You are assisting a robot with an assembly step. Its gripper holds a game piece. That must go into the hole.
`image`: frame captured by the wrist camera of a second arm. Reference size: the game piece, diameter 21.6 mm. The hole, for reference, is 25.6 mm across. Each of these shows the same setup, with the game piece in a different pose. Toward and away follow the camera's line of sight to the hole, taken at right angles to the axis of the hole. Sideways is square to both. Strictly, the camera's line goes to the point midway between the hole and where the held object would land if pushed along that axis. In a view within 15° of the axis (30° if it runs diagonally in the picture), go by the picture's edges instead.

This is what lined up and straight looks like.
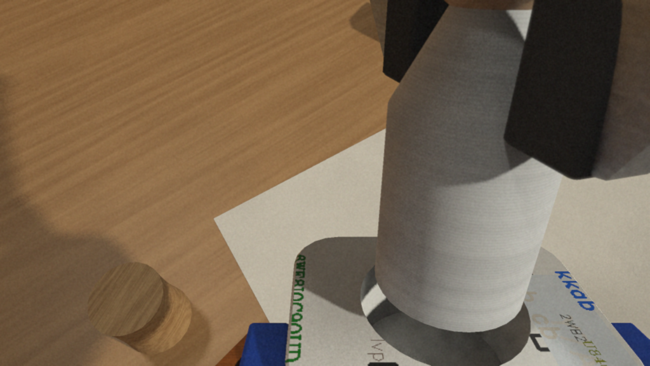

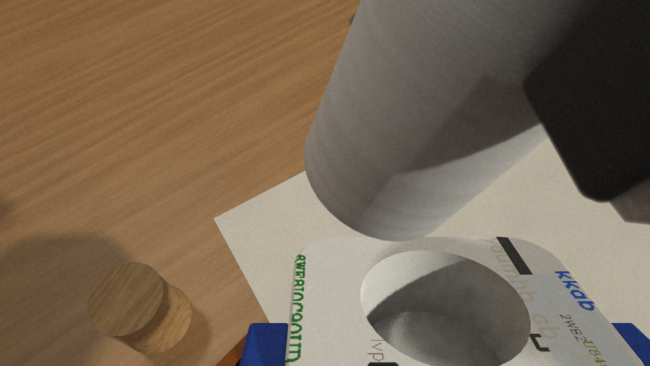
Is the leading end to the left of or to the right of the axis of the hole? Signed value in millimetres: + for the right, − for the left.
-11.0

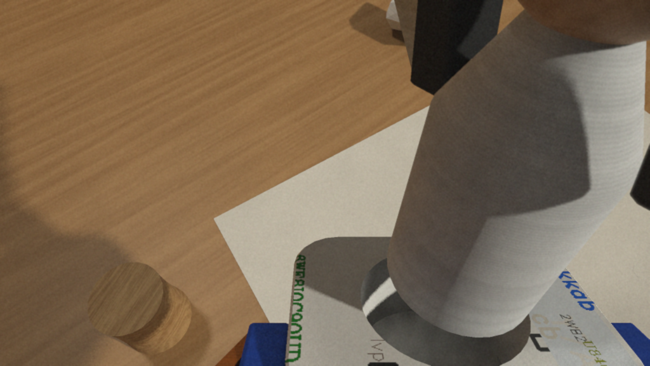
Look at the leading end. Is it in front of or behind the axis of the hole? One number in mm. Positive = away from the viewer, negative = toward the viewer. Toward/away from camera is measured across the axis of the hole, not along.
1.1
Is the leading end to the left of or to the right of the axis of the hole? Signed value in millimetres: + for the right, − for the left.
1.4

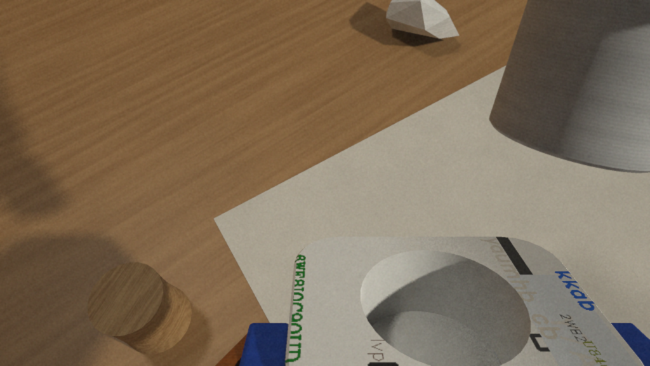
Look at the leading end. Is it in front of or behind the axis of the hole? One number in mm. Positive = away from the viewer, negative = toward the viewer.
10.3
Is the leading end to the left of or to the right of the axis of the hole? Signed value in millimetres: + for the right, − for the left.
11.4
